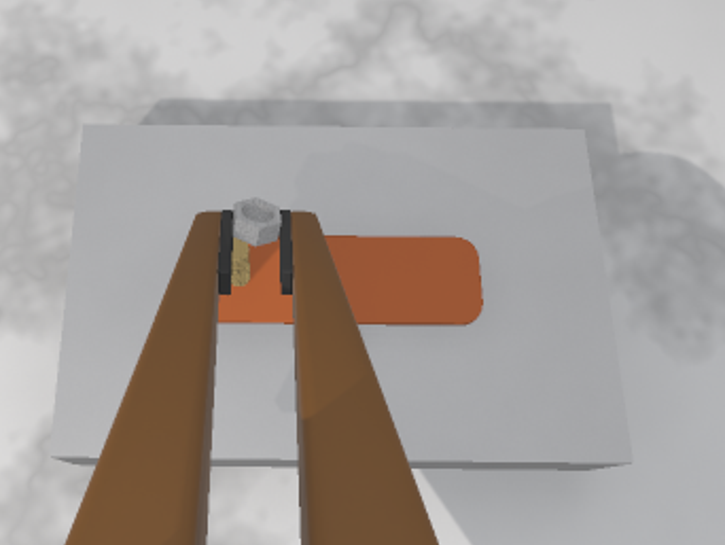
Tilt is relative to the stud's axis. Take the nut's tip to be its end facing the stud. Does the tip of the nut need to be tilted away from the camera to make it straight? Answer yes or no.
yes
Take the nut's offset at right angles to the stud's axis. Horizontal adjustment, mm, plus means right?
-4 mm
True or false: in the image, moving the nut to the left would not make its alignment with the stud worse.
True
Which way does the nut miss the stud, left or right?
right
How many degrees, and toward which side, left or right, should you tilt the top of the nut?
12 degrees, left
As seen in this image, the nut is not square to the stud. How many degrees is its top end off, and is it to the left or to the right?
12 degrees, to the right
